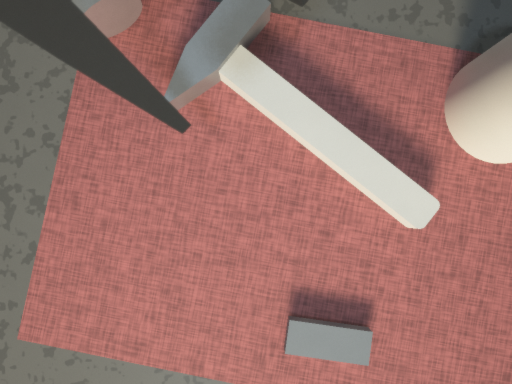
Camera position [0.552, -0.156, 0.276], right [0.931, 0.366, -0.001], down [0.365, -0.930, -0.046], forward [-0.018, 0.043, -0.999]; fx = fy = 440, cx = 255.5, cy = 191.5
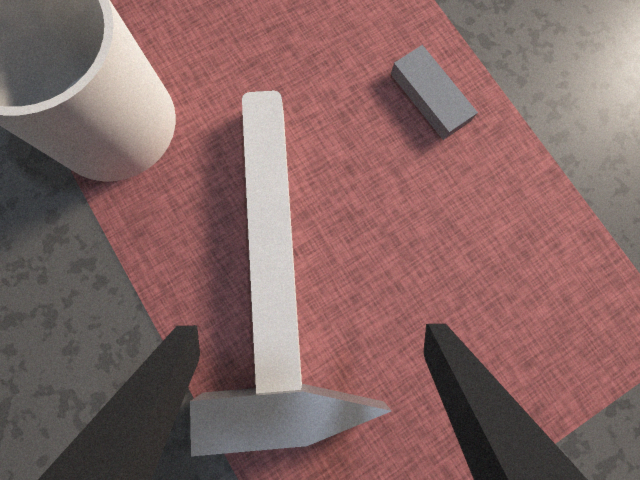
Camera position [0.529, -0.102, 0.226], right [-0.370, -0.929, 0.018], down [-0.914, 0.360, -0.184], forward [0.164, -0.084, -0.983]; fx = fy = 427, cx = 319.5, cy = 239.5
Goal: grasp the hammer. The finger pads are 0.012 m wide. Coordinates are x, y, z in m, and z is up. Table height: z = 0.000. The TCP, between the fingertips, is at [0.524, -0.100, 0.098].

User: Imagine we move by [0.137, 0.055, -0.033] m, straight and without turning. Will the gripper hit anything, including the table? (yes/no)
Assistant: yes
